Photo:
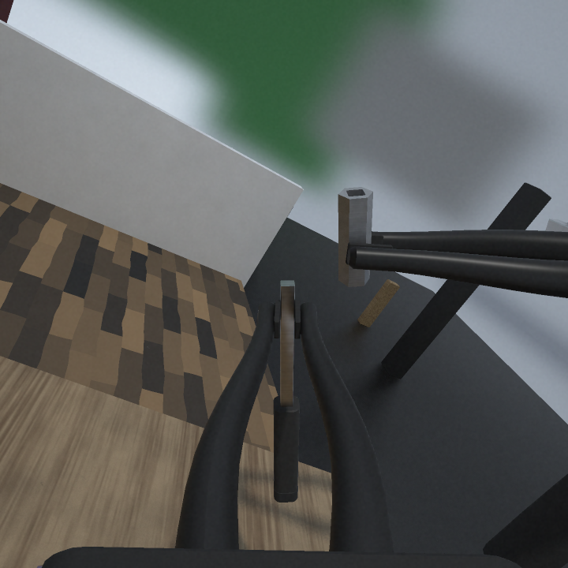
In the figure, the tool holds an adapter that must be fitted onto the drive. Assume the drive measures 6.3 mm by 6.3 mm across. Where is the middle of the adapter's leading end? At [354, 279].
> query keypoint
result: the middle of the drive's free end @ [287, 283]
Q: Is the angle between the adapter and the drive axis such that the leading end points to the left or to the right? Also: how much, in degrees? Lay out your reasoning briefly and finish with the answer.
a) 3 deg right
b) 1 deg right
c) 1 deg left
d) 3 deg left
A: Leading end at [354, 279]
30 mm back along its center line: [355, 217]
If it were straight, that would be at [359, 213]
The difference has a component of 4.4 px to the left
At about 2.44 px/mm, that's 4.4 / 2.44 = 1.8 mm
Its rear end leans asin(1.8 / 30) = 3° that way, so its leading end points to the right
So: a

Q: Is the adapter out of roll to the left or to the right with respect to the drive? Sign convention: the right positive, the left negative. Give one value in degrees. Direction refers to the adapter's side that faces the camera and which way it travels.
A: -1

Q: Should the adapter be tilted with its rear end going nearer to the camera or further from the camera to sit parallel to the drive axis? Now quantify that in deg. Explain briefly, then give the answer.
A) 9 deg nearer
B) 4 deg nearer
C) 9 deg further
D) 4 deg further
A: If it were straight, the adapter would be seen about 67° from end-on
It's seen about 58° from end-on
Its rear end leans 67 - 58 = 9° nearer to the camera, so its leading end points further from the camera
So: C
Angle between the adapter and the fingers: 99 deg
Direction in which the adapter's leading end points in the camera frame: [0.07, 0.84, 0.53]
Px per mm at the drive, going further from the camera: 0.9
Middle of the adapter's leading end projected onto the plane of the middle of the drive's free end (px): [353, 284]
